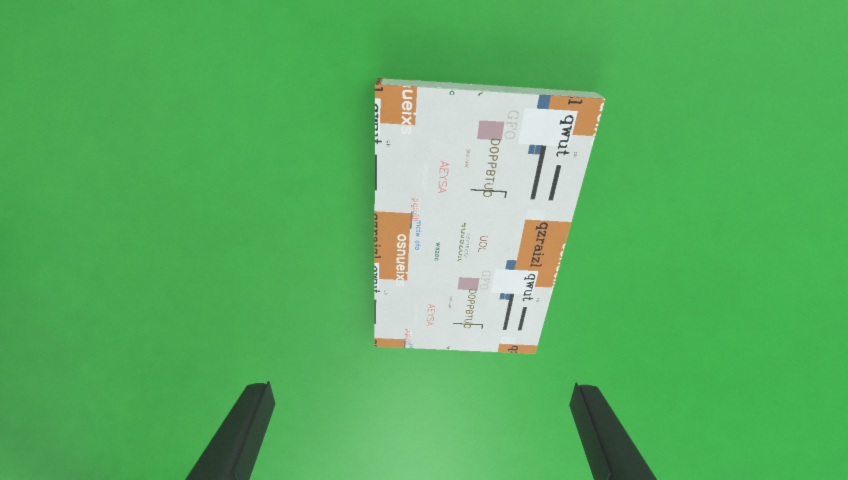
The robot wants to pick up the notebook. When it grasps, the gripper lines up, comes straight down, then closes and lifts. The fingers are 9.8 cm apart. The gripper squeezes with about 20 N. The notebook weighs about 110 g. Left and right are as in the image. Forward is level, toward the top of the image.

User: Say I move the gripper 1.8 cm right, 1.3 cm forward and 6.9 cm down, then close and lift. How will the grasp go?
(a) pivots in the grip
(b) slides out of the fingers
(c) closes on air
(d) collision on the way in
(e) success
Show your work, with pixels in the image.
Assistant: Open fingertips: (353, 245) and (573, 246)
Their height above the table: 1.8 cm
Way in: clear.
Between the pads: nothing. They close 0.6 cm short of it.
Answer: c

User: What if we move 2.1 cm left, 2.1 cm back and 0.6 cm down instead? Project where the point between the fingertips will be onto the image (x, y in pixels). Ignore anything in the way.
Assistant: (363, 418)

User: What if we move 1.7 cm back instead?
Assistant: (422, 426)

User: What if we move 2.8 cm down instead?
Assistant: (422, 333)

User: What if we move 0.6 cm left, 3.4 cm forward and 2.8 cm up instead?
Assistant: (395, 396)

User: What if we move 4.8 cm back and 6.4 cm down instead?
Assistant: (423, 352)

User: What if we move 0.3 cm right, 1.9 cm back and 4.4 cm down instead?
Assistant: (430, 338)
